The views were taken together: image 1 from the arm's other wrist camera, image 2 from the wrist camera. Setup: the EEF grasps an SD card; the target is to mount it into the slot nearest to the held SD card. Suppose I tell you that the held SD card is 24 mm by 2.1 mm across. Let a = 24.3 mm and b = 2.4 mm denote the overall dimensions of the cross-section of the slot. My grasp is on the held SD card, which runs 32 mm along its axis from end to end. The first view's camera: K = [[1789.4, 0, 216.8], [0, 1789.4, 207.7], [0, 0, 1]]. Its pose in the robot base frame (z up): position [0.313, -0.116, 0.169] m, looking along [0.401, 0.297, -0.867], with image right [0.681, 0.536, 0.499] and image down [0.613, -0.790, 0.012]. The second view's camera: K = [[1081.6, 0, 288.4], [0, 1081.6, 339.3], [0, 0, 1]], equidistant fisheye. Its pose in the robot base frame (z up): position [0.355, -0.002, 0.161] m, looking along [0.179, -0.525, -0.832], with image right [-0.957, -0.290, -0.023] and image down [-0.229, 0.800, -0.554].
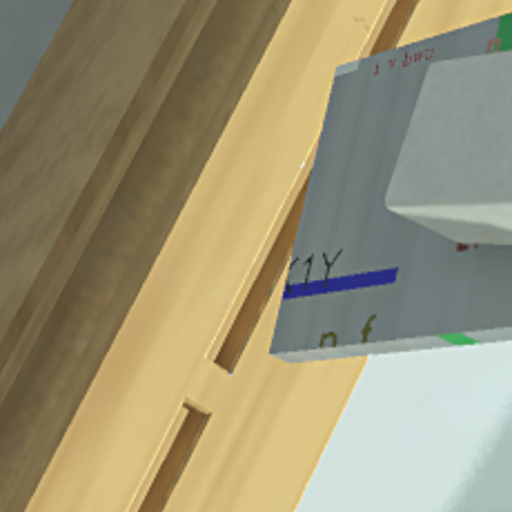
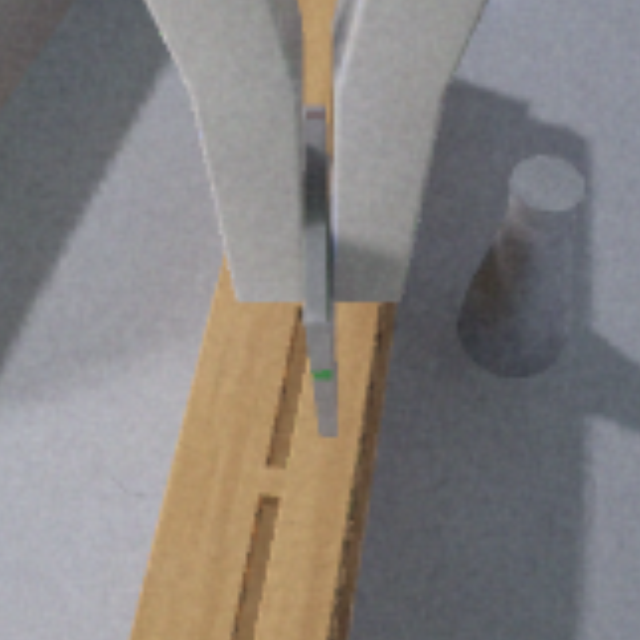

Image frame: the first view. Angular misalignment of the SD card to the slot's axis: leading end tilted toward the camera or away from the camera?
Toward
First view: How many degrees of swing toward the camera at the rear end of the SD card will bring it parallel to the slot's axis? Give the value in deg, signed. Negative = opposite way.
+6
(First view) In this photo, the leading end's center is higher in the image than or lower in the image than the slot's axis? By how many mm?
Higher, 2 mm
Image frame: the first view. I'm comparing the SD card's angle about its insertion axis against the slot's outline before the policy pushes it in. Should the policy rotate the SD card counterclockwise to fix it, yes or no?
No.
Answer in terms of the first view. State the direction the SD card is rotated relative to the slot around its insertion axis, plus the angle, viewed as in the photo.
counterclockwise, 9°
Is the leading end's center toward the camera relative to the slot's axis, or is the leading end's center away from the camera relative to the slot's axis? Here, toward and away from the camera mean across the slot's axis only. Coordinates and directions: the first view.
Toward
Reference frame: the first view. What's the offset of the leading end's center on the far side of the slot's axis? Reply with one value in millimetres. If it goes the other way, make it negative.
-4
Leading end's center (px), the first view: [312, 211]
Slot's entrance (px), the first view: [283, 235]
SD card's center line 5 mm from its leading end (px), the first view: [353, 202]
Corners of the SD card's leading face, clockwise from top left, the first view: [334, 66], [354, 77], [288, 363], [266, 354]
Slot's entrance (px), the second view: [293, 383]
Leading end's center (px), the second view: [327, 343]
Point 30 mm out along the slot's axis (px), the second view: [287, 235]
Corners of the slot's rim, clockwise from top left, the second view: [299, 306], [317, 308], [286, 468], [267, 465]
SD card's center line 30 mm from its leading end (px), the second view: [316, 218]
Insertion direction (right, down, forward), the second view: [0.02, 0.55, 0.83]
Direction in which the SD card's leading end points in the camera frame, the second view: [0.07, 0.40, 0.91]
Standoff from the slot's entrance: 10 mm
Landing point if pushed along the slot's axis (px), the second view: [327, 386]
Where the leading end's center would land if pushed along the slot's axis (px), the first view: [244, 210]
